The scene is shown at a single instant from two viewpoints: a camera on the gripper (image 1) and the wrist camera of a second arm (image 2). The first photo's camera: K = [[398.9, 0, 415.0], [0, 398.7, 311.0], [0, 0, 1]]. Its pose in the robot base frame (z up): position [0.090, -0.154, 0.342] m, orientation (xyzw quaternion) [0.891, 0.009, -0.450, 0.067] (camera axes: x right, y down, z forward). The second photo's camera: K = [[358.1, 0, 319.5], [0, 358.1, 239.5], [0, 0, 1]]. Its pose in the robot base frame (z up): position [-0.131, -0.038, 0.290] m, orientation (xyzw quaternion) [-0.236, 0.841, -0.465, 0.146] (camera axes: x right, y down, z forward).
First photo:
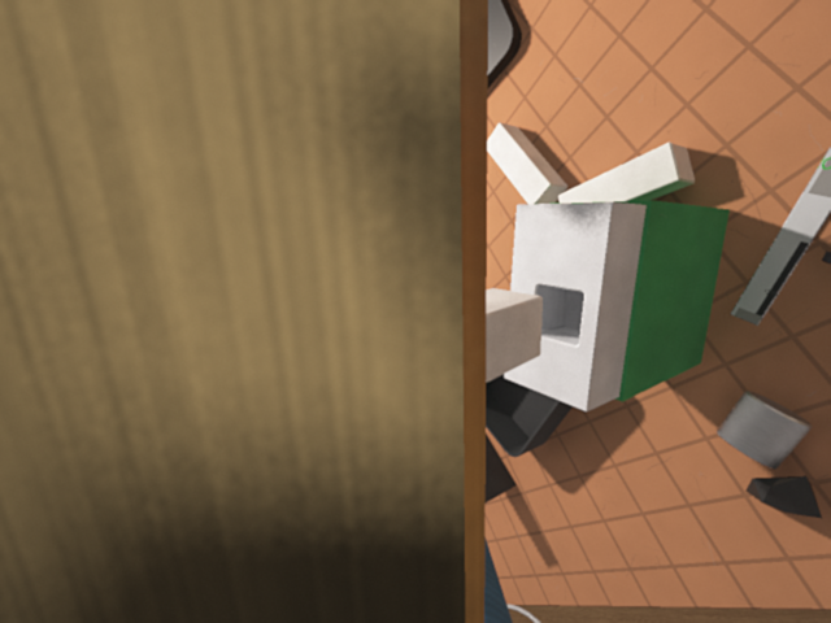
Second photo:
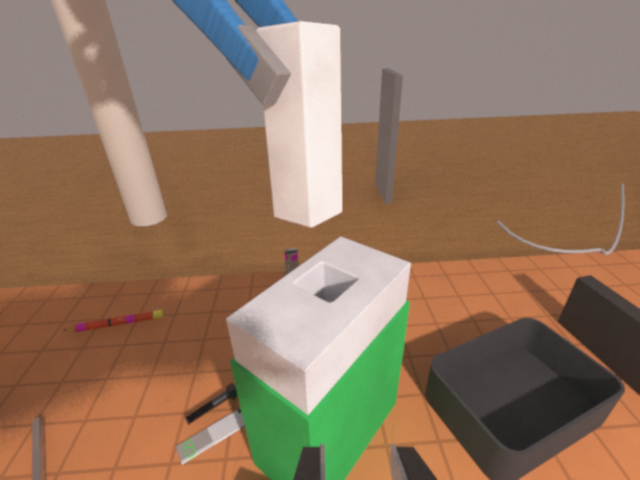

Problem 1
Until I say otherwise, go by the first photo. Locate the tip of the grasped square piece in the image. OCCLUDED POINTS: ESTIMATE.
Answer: (516, 320)
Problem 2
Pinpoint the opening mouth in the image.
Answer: (556, 314)
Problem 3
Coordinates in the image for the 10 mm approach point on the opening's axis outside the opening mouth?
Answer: (545, 316)
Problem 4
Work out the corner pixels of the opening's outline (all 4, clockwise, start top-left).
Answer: (536, 284), (583, 292), (577, 346), (532, 333)
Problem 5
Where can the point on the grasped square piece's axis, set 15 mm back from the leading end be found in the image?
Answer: (496, 328)
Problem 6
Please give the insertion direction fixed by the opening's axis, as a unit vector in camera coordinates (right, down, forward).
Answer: [0.80, -0.11, 0.59]
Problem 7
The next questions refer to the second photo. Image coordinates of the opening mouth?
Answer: (326, 280)
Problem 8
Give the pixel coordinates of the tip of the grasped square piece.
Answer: (308, 215)
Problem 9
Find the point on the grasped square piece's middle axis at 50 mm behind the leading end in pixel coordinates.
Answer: (303, 122)
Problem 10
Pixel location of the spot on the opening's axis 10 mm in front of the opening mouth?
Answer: (325, 267)
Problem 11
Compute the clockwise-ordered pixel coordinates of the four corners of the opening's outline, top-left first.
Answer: (292, 283), (322, 261), (358, 277), (330, 302)
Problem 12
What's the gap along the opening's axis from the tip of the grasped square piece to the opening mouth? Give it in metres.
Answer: 0.0444 m
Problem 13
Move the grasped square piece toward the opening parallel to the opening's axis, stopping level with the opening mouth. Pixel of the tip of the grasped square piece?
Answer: (311, 278)
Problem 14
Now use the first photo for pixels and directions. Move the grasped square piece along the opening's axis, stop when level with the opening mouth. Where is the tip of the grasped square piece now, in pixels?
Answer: (571, 310)
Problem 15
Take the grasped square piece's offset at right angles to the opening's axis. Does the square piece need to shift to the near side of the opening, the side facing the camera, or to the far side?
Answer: far
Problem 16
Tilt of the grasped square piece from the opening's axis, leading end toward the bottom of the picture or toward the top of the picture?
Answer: Up
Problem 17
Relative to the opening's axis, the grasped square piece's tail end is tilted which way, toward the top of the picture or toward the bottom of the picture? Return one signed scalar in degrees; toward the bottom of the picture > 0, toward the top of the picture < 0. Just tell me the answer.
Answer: 6.0
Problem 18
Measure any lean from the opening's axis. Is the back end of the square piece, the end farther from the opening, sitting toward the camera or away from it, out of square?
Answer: Toward the camera
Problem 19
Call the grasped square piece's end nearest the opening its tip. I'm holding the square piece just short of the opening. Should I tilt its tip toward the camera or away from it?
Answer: Toward the camera.
